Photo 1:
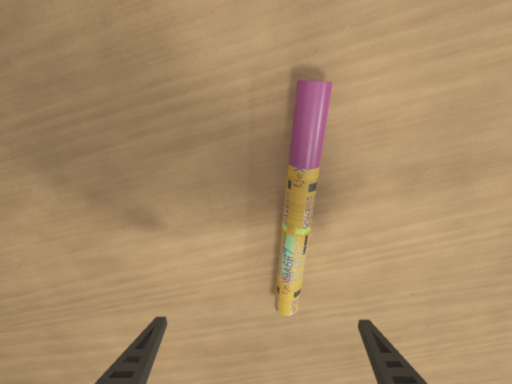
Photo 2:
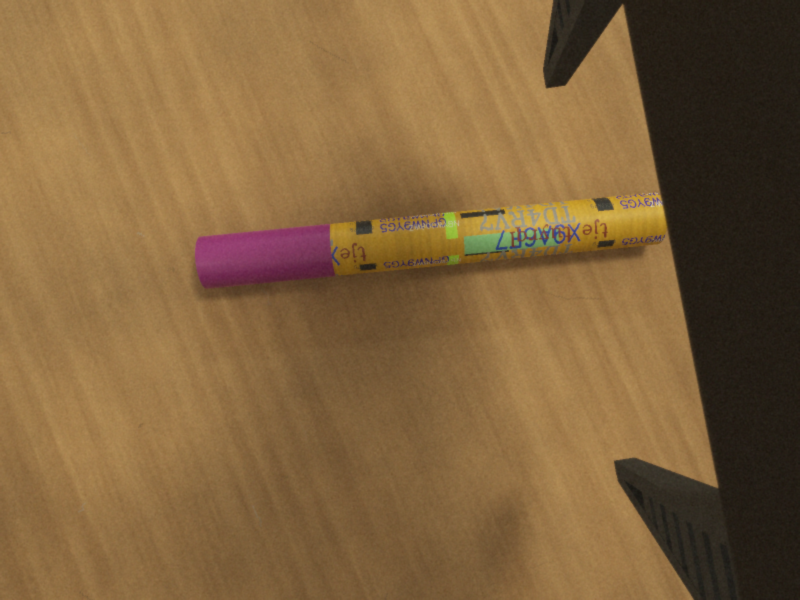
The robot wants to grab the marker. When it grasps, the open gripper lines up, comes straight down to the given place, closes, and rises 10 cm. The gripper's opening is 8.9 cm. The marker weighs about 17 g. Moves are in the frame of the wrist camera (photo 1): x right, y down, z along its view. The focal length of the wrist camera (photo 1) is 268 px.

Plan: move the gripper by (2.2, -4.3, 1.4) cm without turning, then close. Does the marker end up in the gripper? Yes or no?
No
